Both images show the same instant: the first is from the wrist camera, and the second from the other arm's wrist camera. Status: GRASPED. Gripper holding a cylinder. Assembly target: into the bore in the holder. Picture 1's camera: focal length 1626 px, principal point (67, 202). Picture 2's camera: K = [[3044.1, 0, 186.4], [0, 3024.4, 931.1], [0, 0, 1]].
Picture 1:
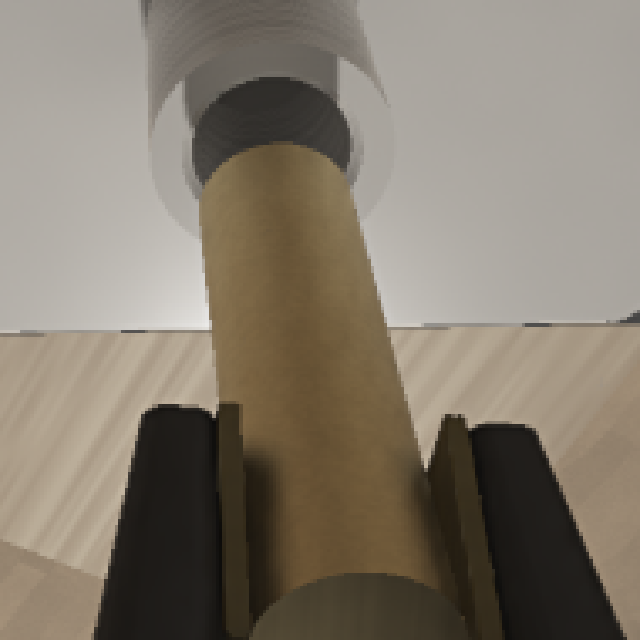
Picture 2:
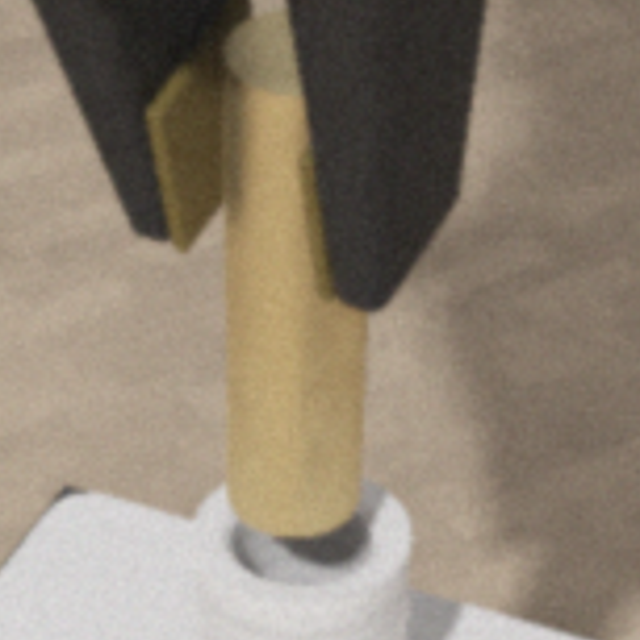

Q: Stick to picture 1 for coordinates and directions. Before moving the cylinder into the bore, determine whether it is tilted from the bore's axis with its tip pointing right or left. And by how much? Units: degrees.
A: left, 1°
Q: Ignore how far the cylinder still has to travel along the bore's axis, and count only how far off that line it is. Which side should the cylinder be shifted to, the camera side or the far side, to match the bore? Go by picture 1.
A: The camera side, 2 mm.
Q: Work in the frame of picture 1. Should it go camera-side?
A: Yes.
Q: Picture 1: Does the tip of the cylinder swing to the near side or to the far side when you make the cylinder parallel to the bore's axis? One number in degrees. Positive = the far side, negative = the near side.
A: +2
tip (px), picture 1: (275, 210)
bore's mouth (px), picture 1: (272, 154)
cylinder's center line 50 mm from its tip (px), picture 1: (345, 590)
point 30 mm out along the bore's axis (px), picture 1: (300, 322)
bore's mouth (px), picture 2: (301, 533)
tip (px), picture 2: (293, 491)
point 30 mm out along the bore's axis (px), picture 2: (306, 312)
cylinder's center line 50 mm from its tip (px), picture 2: (300, 102)
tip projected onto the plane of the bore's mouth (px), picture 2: (292, 543)
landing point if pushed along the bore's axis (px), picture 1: (269, 173)
